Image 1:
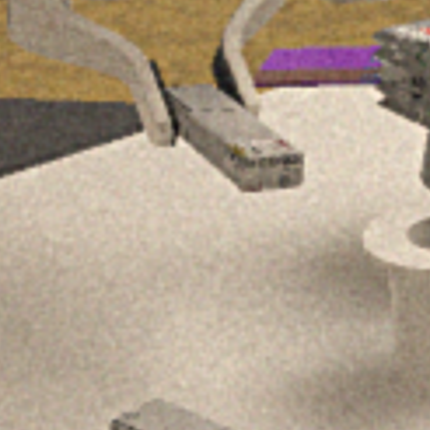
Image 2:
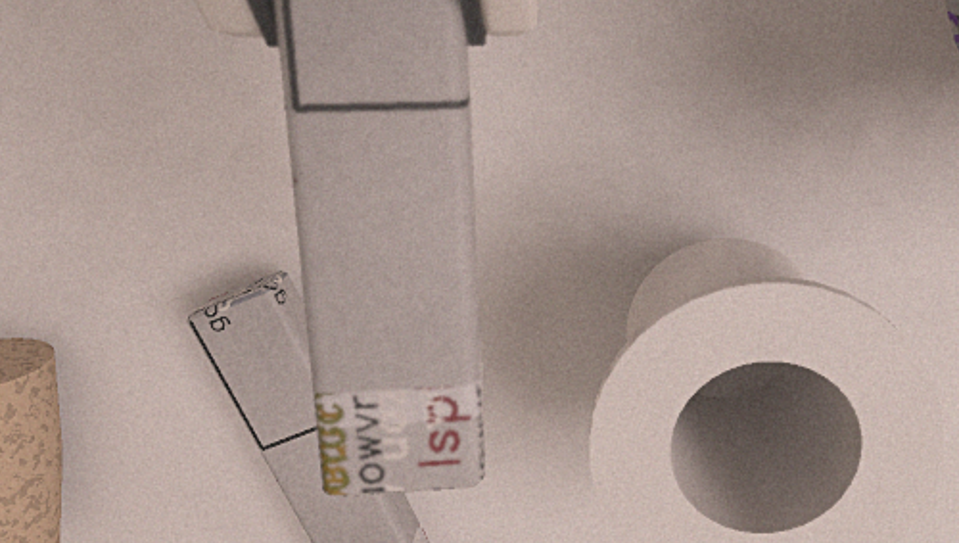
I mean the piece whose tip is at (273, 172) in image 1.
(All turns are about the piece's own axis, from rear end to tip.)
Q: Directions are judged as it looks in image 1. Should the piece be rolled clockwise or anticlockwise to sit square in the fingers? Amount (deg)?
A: 6.4° anticlockwise
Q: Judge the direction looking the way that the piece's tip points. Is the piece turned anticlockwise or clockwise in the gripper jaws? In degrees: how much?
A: 6.4° anticlockwise
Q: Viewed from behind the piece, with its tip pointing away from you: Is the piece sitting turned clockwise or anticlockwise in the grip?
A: anticlockwise
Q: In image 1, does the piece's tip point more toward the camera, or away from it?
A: toward
